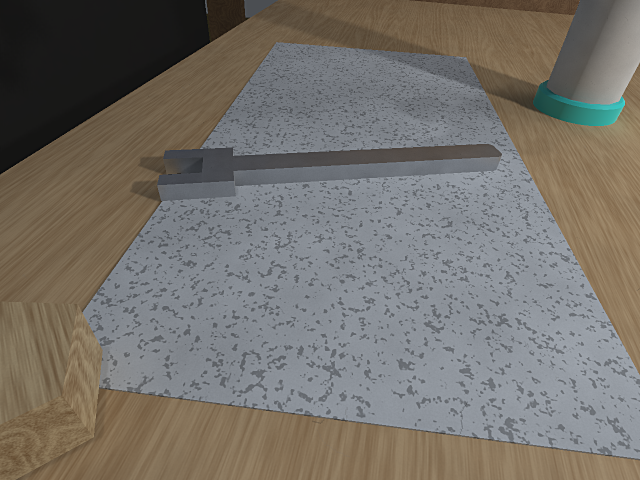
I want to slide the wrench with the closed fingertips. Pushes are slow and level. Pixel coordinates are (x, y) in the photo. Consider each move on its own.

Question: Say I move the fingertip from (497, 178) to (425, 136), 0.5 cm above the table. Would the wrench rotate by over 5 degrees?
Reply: Yes

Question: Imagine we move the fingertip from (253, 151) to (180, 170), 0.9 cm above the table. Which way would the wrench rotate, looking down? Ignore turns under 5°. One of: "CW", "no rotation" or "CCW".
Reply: CCW

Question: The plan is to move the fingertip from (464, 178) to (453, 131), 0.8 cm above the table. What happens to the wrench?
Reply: It slides, and turns counterclockwise by about 20° (seen from above).

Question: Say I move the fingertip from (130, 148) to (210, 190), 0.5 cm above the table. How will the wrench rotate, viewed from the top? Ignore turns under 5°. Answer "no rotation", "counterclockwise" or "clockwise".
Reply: counterclockwise

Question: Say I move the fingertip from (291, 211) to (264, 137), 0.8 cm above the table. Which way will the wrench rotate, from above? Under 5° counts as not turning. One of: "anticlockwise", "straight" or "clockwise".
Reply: clockwise

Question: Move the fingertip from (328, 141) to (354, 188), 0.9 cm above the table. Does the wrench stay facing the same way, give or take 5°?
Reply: No.

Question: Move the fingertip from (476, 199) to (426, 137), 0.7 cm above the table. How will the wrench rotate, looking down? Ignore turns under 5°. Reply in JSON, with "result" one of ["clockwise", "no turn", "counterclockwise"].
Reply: {"result": "counterclockwise"}

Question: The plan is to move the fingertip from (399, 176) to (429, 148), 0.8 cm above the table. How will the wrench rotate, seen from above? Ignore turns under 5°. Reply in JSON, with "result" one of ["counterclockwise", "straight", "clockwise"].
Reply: {"result": "counterclockwise"}
